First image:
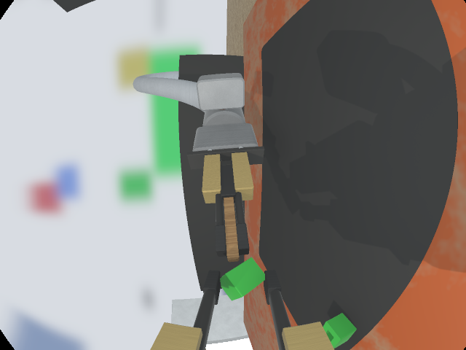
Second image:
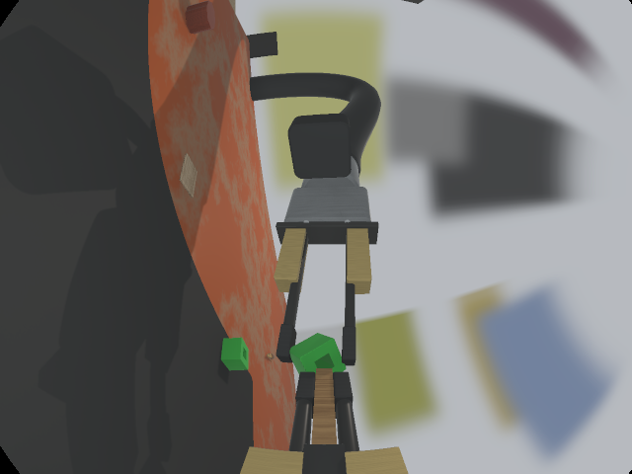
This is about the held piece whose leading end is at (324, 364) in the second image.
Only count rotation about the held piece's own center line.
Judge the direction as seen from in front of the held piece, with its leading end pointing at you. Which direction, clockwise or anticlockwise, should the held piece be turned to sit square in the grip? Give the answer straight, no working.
clockwise
